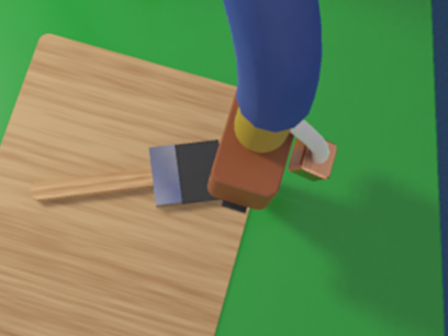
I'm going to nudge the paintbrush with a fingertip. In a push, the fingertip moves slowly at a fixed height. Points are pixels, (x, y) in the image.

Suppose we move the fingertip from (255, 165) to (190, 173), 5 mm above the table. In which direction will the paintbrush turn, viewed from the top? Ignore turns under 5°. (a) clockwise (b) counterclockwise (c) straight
c
